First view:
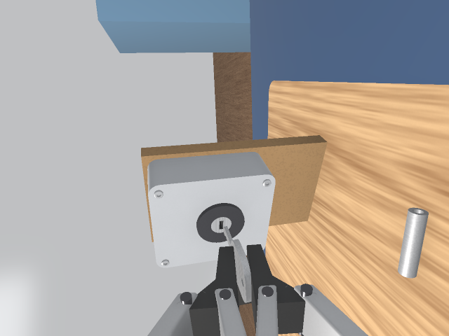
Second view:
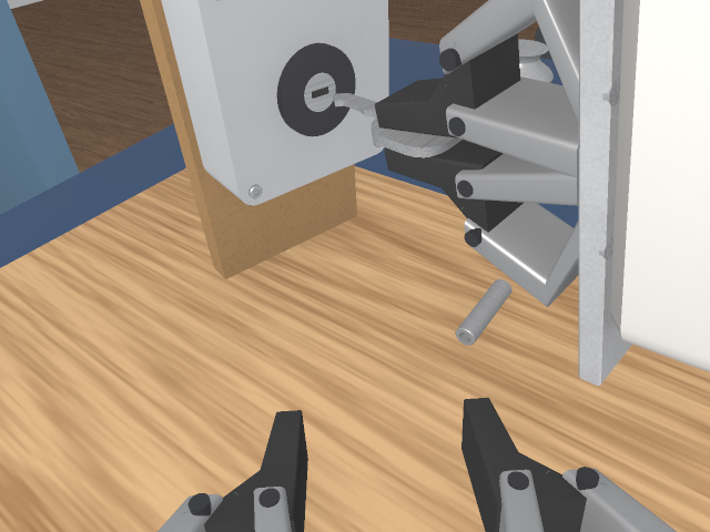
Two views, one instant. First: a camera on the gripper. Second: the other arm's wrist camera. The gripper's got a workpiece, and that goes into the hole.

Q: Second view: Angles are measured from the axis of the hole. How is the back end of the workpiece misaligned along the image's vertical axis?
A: Tilted up
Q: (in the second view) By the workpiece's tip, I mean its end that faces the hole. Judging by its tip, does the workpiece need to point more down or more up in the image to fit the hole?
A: up
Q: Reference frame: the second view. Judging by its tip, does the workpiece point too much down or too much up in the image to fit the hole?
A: down
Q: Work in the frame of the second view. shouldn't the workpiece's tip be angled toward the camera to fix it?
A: no
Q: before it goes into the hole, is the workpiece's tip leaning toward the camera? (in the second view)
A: yes
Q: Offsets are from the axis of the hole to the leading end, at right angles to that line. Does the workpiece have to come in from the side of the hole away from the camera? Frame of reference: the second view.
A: Yes
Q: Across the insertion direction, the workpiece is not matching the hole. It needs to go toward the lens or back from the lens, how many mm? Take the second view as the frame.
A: Toward the lens, 2.3 mm.
